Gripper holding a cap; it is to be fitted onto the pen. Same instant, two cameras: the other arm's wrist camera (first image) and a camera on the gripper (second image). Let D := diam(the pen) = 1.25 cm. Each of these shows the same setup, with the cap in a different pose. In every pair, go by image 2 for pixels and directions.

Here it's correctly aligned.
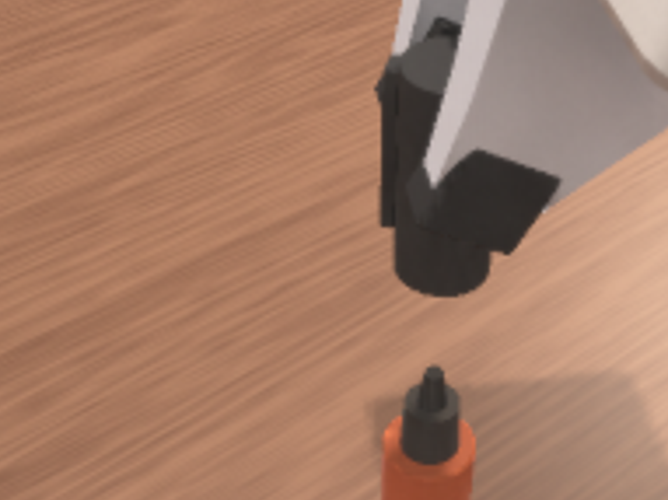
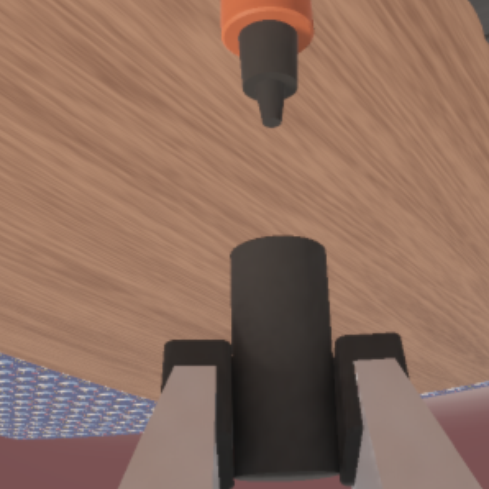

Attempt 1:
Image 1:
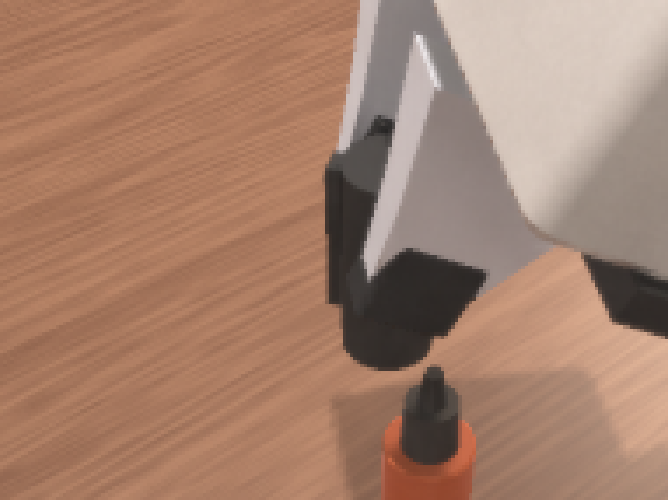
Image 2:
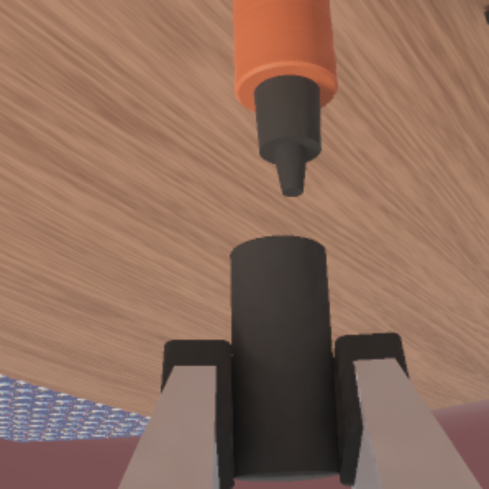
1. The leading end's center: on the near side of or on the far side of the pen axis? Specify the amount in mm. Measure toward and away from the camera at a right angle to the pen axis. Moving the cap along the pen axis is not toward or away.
far side, 9 mm

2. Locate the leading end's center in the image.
(278, 252)

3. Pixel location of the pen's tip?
(292, 192)

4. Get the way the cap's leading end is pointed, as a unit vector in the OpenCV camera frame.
[-0.02, -0.81, 0.58]

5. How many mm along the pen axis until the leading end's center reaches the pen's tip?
8 mm

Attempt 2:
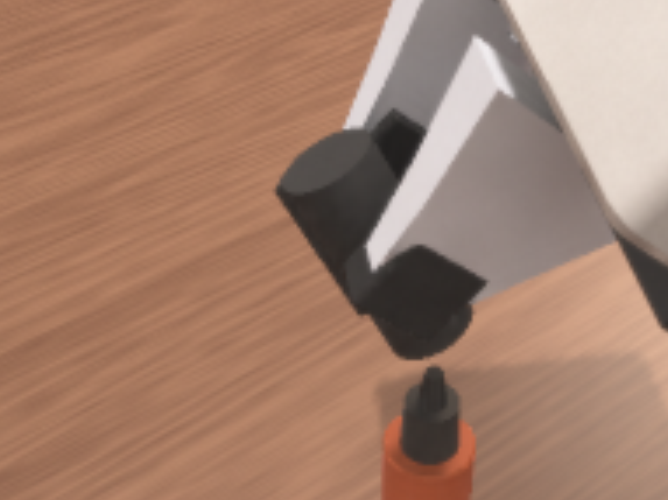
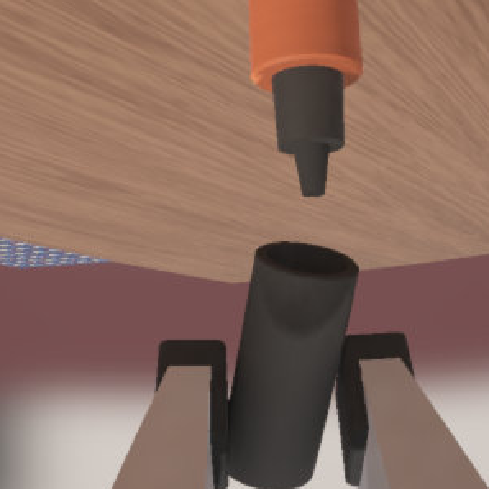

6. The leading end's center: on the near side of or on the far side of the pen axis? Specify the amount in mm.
0 mm

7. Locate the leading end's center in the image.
(307, 258)

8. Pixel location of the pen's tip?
(313, 194)

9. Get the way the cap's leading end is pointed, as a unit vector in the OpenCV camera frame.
[0.15, -0.98, -0.08]

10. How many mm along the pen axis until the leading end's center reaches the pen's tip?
11 mm

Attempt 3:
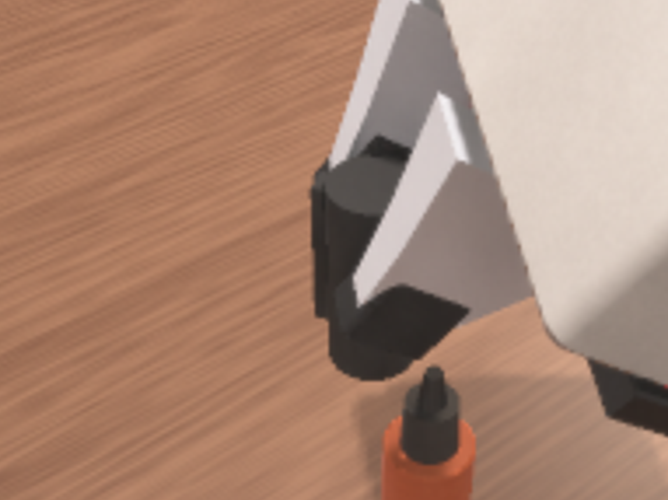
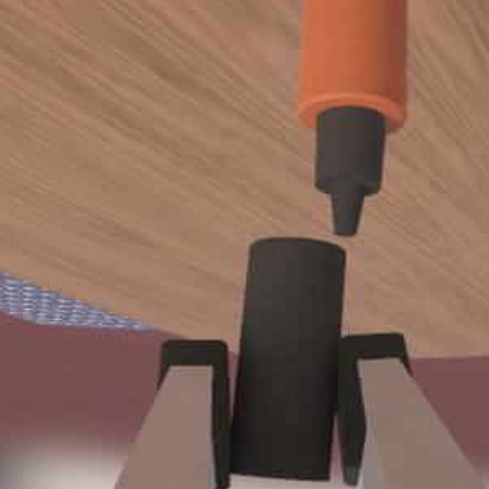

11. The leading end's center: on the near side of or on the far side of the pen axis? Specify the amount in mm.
far side, 11 mm

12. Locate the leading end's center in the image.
(298, 249)

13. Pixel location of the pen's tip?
(345, 233)

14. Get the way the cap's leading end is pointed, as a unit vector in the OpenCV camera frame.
[0.10, -0.87, 0.48]

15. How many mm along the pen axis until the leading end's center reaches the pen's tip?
0 mm

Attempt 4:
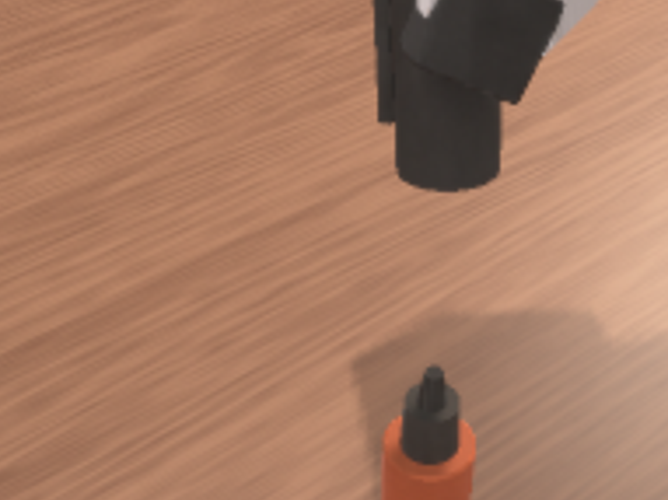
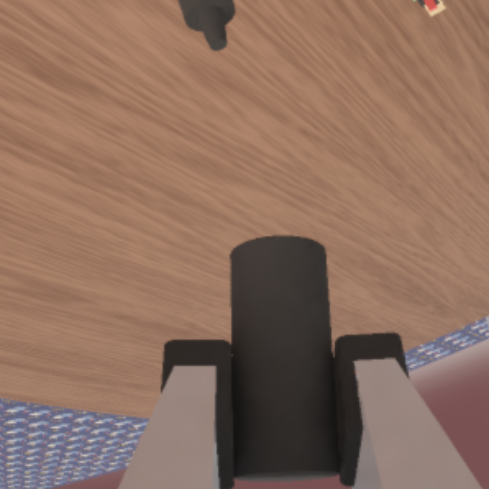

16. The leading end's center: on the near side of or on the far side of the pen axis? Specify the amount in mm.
0 mm

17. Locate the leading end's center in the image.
(278, 252)

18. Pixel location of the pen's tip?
(218, 45)

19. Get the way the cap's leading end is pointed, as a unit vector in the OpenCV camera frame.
[-0.02, -0.81, 0.58]

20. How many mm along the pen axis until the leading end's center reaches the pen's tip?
48 mm
